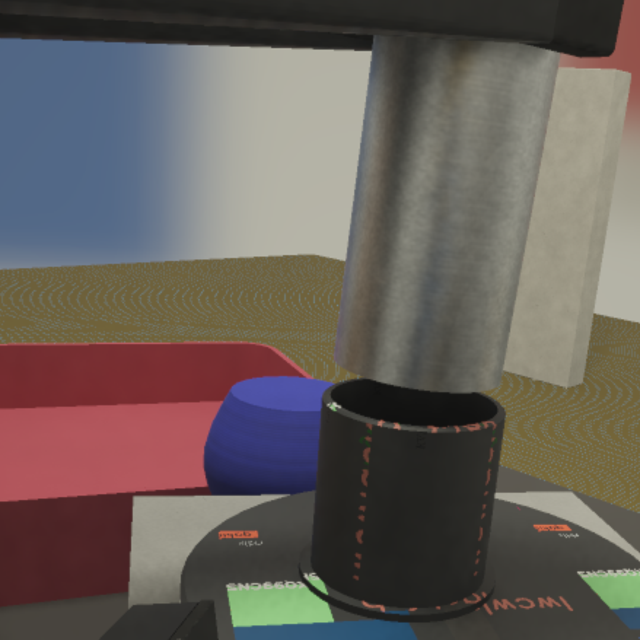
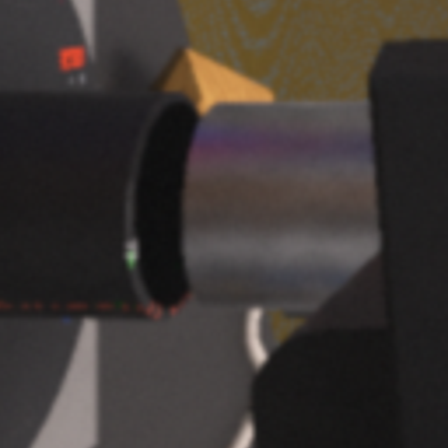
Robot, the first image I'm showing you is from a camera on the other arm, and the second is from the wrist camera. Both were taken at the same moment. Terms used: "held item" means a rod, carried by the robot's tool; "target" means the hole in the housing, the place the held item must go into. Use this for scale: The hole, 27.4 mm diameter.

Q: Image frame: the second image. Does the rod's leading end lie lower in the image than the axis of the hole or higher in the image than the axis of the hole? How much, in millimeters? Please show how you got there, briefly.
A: Tip at (215, 204), hole at (175, 203)
Gap along the axis ≈ 5.5 mm
Pushed straight in, it lands at (175, 204)
Its miss has a component of 0.5 px toward the bottom of the picture
Scale that way ≈ 7.64 px/mm
Offset = 0.5 / 7.64 = 0.1 mm
Answer: 0.1 mm lower
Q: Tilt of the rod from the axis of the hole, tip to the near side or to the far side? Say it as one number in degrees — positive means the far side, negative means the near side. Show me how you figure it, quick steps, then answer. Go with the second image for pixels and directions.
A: Tip at (215, 204)
10 mm back along its center line: (291, 204)
If it were straight, that would be at (289, 205)
The difference has a component of 1.1 px to the far side
At about 2.21 px/mm, that's 1.1 / 2.21 = 0.5 mm
Its tail end leans asin(0.5 / 10) = 3° that way, so its tip points to the near side
Answer: -3
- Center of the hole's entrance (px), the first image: (414, 400)
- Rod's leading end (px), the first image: (417, 368)
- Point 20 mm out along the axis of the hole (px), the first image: (426, 278)
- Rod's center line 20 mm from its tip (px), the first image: (436, 243)
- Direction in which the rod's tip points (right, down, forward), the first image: [-0.14, 0.95, 0.29]
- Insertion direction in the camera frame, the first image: [-0.09, 0.95, 0.30]
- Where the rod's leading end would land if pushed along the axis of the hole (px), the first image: (413, 400)
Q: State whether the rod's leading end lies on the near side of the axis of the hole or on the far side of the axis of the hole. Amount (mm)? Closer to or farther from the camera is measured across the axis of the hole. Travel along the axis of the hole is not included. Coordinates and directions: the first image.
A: 0.1 mm to the near side
